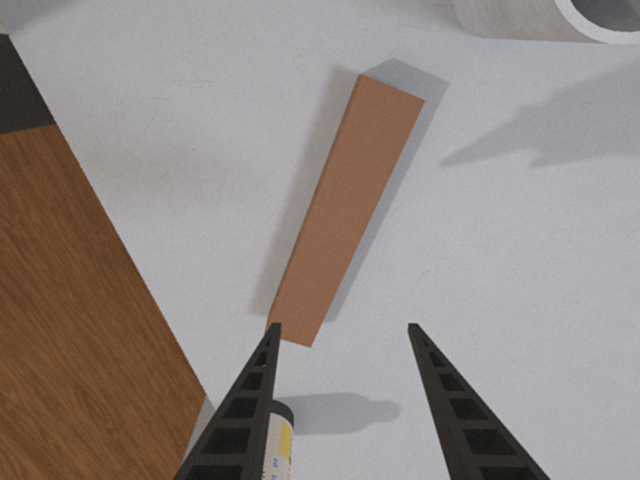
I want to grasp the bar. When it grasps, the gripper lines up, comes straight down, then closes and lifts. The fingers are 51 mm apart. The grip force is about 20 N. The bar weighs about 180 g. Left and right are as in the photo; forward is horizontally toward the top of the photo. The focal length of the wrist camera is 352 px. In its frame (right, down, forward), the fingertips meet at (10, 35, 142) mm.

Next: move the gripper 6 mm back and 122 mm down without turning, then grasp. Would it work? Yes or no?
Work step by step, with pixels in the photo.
Open fingertips: (299, 223) and (369, 224)
Their height above the table: 5 mm
Way in: clear.
The fingers overlap it by 22 mm from their tips.
Width at the pads: 43 mm
Once gripped, the pads press on it about 20° from head-on.
Weight: about 180 g
Center of mass: (331, 227), 1 mm horizontally from the middle of where it's gripped
The pads can hold that.
Answer: Yes
